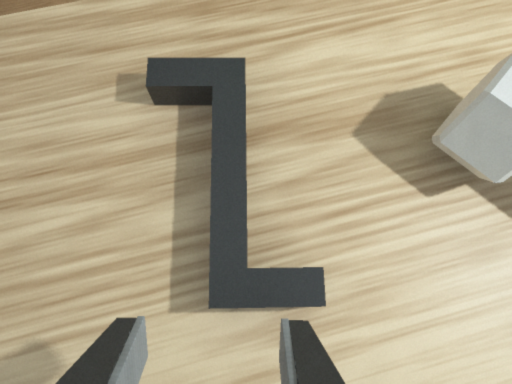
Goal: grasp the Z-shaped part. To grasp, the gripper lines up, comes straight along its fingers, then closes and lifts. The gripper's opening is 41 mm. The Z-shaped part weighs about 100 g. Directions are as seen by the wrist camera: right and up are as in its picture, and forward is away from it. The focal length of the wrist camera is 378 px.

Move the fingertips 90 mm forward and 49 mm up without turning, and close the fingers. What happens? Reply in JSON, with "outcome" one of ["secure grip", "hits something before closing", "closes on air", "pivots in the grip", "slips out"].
{"outcome": "closes on air"}

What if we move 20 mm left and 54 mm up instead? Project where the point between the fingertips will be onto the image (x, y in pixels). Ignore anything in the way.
[147, 161]

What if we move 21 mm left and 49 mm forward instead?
[177, 294]

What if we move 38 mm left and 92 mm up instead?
[90, 38]

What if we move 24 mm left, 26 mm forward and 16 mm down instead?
[159, 351]

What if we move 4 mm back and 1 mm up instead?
[212, 340]

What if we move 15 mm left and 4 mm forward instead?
[169, 331]
